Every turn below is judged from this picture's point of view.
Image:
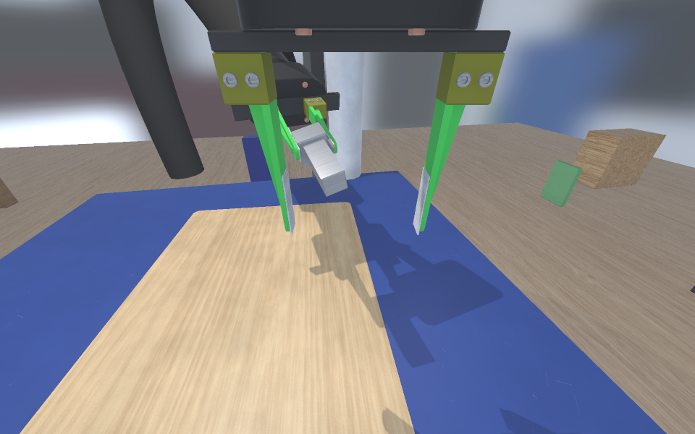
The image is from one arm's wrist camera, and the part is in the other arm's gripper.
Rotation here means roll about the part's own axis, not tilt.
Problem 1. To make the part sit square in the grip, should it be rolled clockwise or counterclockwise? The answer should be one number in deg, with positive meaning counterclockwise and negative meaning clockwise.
-13
